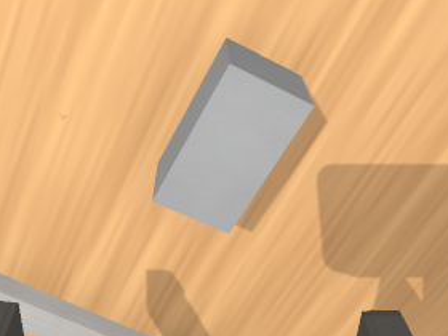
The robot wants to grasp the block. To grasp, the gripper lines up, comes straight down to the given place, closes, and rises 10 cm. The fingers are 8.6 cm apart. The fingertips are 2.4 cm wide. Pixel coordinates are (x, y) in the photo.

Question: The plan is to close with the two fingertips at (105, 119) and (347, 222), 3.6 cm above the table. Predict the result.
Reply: The fingers miss it, and close on air.
